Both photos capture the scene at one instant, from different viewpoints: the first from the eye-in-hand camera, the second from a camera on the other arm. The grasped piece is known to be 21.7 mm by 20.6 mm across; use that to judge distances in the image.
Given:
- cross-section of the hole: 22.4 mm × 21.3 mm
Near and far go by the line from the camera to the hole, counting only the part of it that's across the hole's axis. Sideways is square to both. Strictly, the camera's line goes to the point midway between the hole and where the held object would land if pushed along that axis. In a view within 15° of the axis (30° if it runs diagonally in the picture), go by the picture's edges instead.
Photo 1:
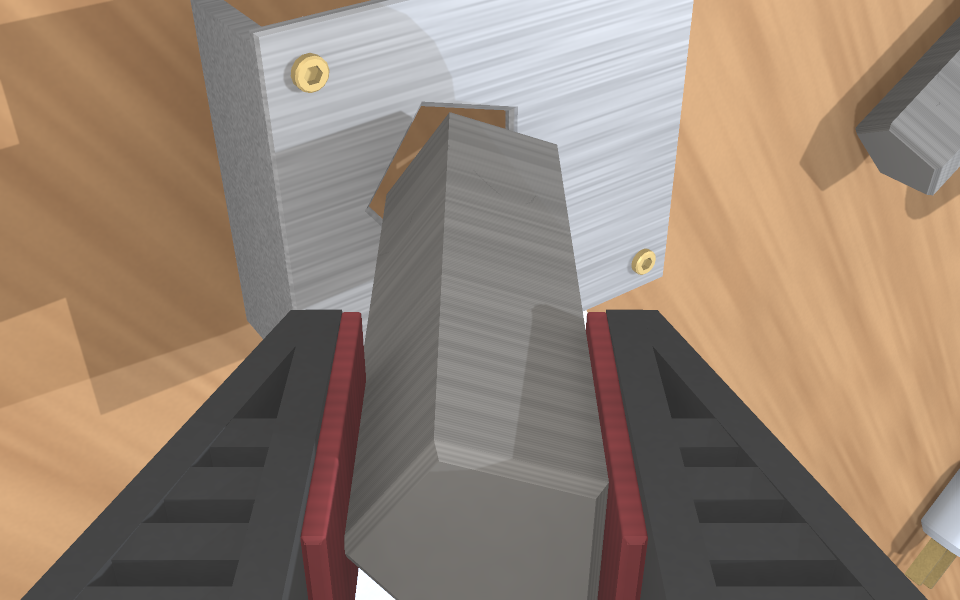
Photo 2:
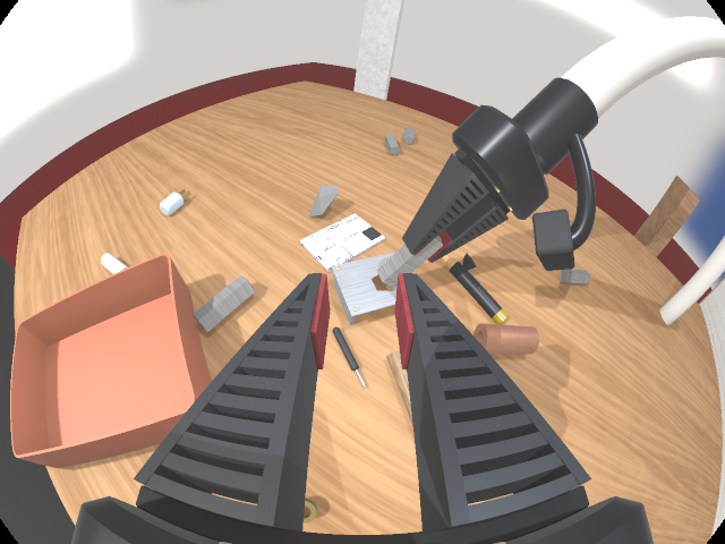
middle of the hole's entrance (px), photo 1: (452, 181)
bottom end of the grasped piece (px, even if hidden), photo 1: (479, 190)
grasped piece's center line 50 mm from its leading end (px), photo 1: (481, 470)
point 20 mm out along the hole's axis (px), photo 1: (547, 251)
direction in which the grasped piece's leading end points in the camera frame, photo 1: [0.00, -0.56, 0.83]
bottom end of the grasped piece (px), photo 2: (385, 278)
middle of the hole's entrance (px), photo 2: (384, 281)
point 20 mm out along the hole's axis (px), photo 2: (388, 267)
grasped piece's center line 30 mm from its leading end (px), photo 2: (409, 257)
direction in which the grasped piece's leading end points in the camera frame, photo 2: [-0.64, 0.61, 0.48]
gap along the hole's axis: 5.9 mm
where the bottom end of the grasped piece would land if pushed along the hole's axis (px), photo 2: (384, 282)
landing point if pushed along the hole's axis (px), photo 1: (453, 171)
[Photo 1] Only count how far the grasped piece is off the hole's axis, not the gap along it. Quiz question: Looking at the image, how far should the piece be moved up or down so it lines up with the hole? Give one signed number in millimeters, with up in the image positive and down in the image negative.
-1.1 mm
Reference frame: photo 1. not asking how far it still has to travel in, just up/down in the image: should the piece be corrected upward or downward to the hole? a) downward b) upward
a
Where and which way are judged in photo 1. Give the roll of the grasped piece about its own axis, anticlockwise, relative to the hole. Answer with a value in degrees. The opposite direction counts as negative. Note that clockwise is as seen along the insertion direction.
-1.4
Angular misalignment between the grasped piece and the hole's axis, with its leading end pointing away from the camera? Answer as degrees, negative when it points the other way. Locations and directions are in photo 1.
26.9
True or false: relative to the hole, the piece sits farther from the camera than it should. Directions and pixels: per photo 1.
False
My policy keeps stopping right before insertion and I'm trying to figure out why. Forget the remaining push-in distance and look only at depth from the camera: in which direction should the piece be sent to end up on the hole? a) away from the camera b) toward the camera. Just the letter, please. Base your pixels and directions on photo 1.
a
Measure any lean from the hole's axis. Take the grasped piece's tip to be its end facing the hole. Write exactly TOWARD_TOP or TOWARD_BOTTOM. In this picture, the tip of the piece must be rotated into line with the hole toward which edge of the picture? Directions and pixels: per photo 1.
TOWARD_BOTTOM
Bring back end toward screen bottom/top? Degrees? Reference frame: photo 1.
Toward screen top, 22.2°
